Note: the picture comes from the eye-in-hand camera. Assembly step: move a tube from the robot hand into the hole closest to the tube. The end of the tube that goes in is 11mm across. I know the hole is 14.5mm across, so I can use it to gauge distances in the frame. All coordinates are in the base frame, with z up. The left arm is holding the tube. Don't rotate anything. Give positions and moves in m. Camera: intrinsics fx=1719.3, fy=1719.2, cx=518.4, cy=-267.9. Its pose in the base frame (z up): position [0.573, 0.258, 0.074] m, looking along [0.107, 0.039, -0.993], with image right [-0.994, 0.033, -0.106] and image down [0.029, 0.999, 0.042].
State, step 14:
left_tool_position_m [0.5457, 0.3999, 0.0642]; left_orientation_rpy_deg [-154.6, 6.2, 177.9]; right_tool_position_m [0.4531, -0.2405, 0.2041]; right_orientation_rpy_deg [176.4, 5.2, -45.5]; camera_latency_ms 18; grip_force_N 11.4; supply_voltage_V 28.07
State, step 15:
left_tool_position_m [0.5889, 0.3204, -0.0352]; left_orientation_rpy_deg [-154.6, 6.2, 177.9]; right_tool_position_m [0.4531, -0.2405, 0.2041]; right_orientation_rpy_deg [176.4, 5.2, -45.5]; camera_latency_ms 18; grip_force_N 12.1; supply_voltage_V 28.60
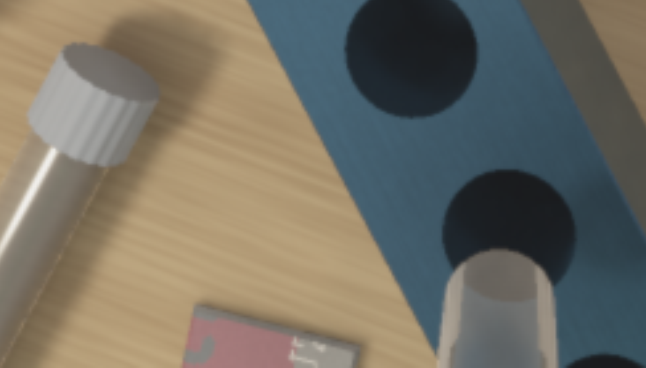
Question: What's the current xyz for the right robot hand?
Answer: [0.4531, -0.2405, 0.2041]
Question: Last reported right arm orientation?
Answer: [176.4, 5.2, -45.5]
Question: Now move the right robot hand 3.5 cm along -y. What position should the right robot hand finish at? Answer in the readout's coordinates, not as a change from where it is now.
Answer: [0.4531, -0.2755, 0.2041]
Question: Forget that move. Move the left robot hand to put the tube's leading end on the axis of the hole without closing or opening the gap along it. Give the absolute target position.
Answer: [0.5891, 0.3177, -0.0352]
